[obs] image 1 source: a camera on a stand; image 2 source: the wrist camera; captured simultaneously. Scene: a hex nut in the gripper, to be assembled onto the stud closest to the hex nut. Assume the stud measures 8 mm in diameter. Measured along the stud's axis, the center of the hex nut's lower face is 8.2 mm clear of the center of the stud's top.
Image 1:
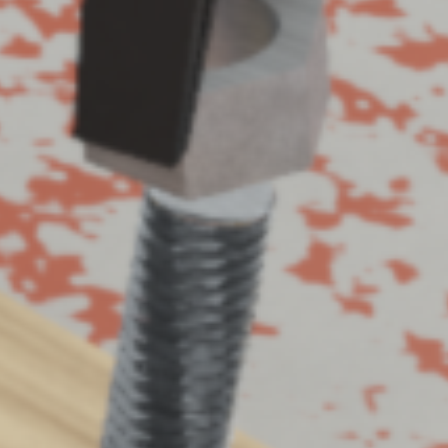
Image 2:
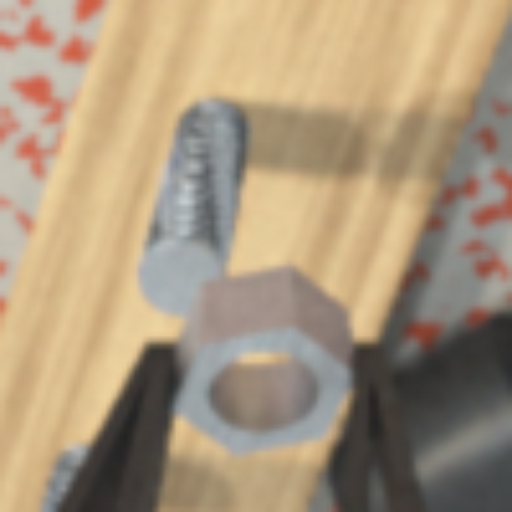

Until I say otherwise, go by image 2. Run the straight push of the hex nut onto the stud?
Not yet. Swing the hex nut's tail end 7° left and 10° closer to the camera, pivoting on its leading end. Shift the hex nut 8 mm left and 3 mm farther from the camera. Then slide it straight on.
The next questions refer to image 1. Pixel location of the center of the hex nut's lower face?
x=208, y=132
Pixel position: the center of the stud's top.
x=211, y=184
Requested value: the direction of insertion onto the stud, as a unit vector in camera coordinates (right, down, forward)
[-0.16, 0.81, 0.57]
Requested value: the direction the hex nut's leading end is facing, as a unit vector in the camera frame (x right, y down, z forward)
[0.06, 0.80, 0.60]
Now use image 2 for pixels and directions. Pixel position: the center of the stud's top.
x=180, y=280
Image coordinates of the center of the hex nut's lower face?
x=262, y=325
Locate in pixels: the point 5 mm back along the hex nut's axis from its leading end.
x=263, y=374
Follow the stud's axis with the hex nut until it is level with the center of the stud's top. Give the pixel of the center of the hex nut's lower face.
x=270, y=267
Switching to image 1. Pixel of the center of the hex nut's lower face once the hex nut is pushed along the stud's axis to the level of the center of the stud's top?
x=187, y=254
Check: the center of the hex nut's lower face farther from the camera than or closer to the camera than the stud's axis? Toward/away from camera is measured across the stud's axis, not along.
Closer
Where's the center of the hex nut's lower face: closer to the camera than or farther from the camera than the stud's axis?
Closer
